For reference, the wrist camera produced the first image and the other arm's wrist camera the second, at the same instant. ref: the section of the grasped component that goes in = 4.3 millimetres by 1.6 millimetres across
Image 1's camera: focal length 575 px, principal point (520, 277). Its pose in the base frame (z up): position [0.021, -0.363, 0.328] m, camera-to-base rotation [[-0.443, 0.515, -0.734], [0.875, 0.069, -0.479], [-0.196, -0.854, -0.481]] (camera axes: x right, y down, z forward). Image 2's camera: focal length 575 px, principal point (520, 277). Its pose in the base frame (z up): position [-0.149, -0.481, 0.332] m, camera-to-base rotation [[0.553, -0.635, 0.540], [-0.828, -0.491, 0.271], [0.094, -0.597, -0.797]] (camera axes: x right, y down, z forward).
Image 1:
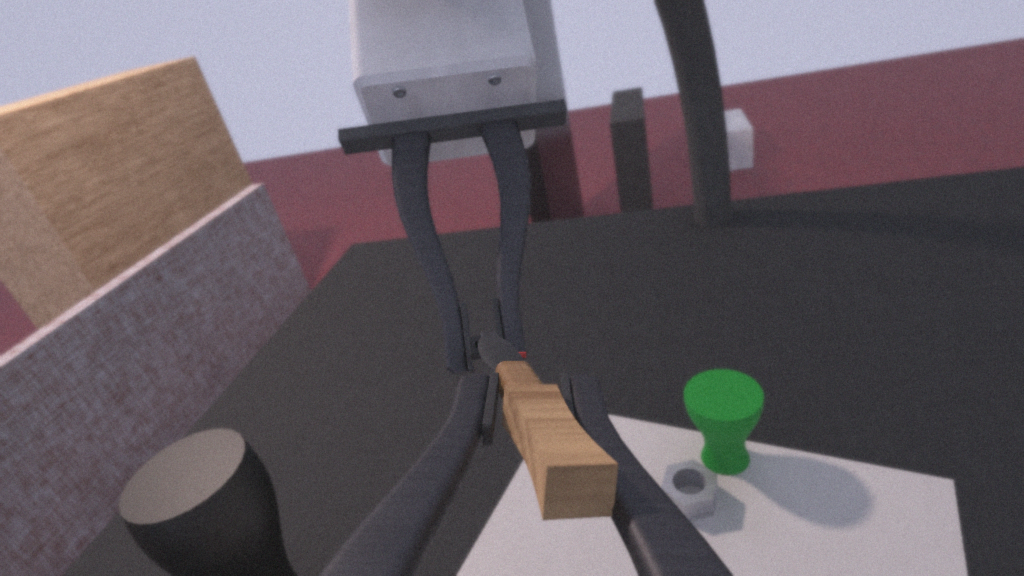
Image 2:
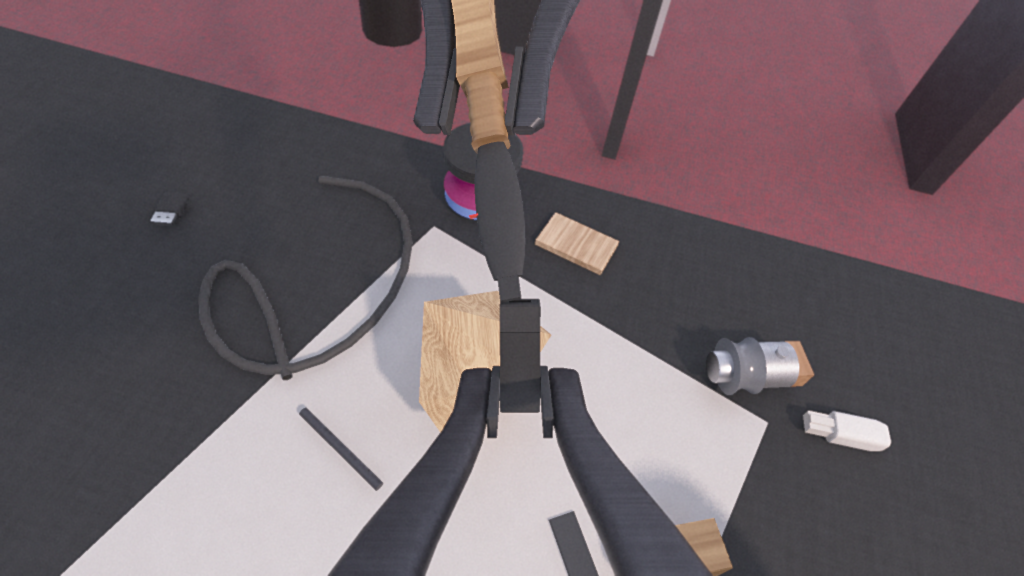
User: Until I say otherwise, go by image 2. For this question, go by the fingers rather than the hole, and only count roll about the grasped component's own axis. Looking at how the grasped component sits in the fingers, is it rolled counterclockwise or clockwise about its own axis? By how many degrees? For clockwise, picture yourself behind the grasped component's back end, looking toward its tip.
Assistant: clockwise, 4°

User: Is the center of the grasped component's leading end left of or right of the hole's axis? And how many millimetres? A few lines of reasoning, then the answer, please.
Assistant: Tip at (510, 299), hole at (520, 301)
Gap along the axis ≈ 1.0 mm
Pushed straight in, it lands at (510, 304)
Its miss has a component of 9.2 px left
Scale that way ≈ 4.83 px/mm
Offset = 9.2 / 4.83 = 1.9 mm
Answer: left, 1.9 mm

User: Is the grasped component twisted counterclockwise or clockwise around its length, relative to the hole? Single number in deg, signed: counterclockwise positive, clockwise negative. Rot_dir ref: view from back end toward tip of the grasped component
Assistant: -10

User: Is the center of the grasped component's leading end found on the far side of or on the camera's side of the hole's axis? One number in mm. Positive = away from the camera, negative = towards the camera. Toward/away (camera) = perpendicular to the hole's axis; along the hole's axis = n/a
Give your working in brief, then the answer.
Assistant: Image 2: tip at (510, 299), hole at (520, 301)
Image 1: tip at (488, 334), hole at (483, 343)
Let g be the gap along the axis, d the offset away from image 2's camera, and s the offset to the right in image 2
s ≈ -1.9 mm
In image 2 it looks 0.3 mm out along the axis: 0.96 g + 0.26 d = 0.3
In image 1 it looks 2.2 mm out along the axis: 0.26 g - 0.96 d + 0.09 s = 2.2
Solving: g = 0.9 mm, d = -2.2 mm
Answer: -2.2

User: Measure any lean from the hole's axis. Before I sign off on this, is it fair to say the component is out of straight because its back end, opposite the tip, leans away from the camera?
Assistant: Yes

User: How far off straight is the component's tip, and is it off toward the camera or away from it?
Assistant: 32°, toward the camera

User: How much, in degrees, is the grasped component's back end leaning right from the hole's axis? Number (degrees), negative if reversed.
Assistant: -7

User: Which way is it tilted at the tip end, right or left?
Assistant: right

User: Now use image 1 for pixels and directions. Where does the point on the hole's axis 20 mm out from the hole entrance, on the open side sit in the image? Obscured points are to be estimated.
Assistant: (478, 323)

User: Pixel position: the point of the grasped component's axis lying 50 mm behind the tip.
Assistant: (525, 397)

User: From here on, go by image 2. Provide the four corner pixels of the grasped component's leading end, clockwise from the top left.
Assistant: (499, 300), (520, 296), (521, 298), (501, 302)

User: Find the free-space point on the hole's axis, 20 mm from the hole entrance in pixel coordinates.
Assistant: (520, 205)

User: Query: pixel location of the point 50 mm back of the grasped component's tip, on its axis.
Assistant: (484, 96)

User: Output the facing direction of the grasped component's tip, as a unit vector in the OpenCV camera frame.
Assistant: [0.13, 0.94, -0.33]

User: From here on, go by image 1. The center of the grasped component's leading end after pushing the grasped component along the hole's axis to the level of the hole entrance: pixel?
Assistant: (488, 335)

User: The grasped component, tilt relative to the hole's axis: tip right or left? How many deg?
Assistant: left, 5°
